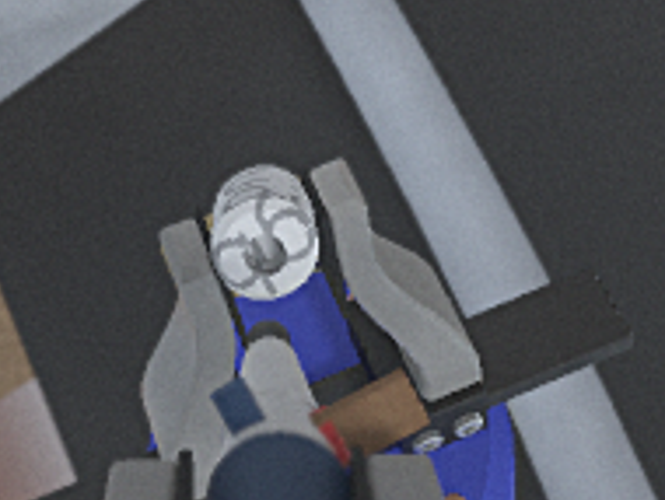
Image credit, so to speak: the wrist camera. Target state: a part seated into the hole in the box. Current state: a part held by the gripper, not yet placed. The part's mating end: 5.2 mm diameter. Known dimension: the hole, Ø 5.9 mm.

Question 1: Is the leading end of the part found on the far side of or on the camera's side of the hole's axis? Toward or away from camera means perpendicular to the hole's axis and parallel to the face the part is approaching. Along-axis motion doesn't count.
Far side
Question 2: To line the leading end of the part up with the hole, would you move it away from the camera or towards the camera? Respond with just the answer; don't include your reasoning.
Towards
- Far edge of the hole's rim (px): (266, 276)
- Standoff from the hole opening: 25 mm
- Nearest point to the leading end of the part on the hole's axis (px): (268, 326)
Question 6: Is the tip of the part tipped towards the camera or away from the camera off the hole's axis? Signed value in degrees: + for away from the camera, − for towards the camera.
1
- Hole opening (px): (265, 255)
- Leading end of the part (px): (268, 340)
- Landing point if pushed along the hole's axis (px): (265, 267)
